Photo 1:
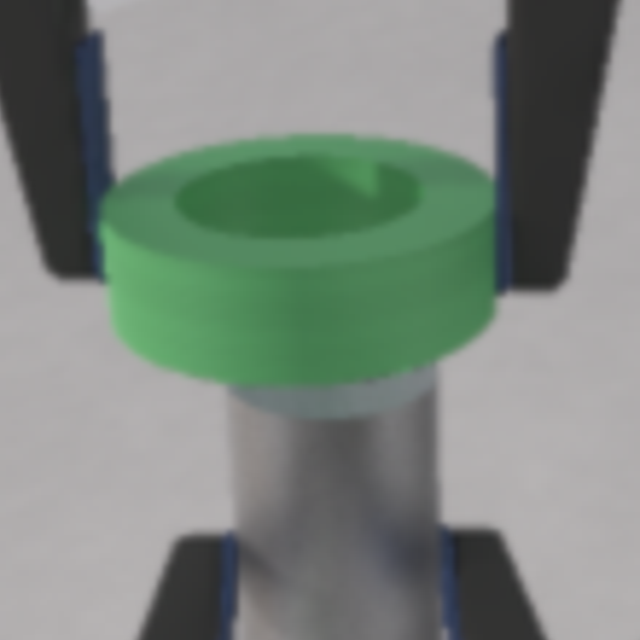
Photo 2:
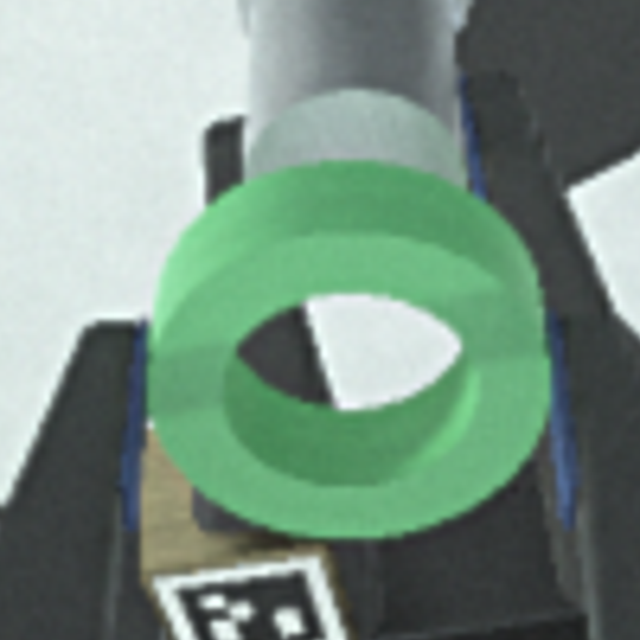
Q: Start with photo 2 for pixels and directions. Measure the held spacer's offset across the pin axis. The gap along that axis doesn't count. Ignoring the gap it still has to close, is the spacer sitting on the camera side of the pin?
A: No

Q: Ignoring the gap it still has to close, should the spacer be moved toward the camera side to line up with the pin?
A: Yes

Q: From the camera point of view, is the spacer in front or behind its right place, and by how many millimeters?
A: Behind, 5.8 mm
